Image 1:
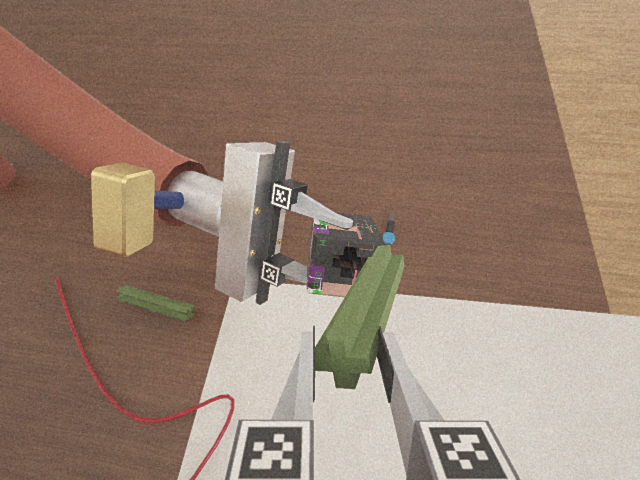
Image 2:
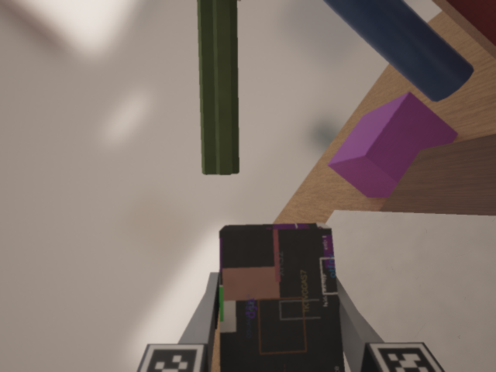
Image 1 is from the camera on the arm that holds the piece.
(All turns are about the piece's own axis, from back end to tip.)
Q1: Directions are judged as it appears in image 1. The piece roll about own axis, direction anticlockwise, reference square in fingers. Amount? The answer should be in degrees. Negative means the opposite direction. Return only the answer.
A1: +12
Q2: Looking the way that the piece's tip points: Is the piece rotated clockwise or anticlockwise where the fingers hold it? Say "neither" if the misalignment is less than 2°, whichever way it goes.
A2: anticlockwise
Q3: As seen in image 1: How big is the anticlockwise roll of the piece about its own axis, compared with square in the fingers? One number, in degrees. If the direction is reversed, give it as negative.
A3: +12
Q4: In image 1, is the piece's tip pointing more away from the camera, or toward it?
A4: away
